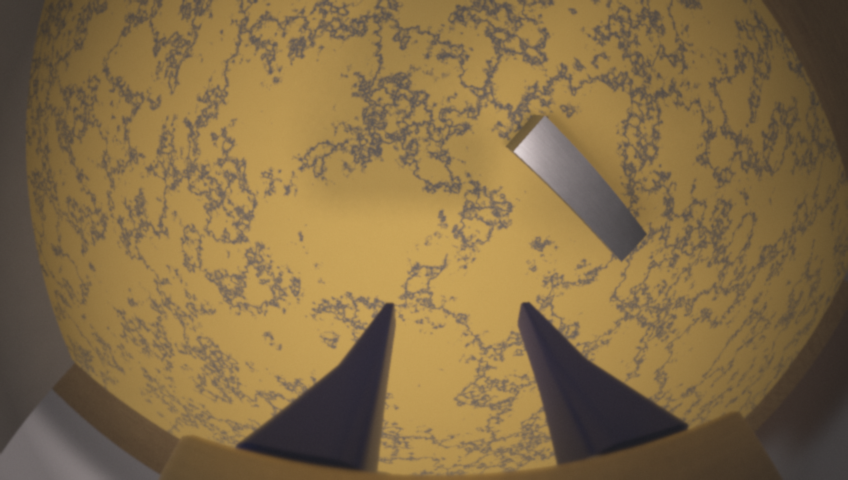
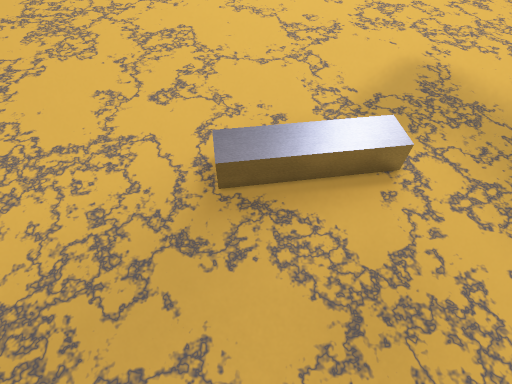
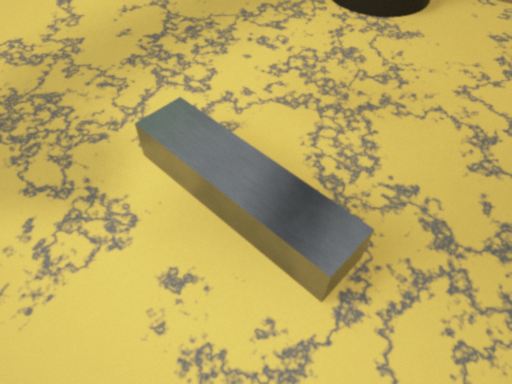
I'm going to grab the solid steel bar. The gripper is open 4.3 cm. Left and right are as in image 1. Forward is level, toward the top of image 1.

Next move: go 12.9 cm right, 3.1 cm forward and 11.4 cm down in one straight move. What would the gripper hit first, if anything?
The solid steel bar
